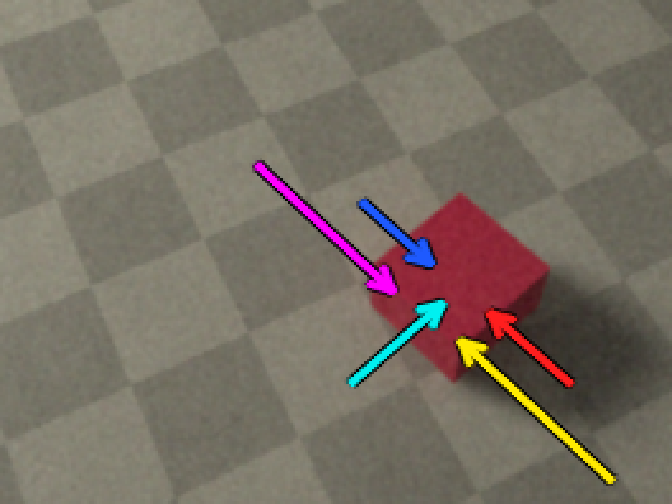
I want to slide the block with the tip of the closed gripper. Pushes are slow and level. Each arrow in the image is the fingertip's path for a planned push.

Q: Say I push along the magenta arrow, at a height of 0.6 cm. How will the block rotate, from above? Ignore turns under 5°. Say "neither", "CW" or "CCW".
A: CCW
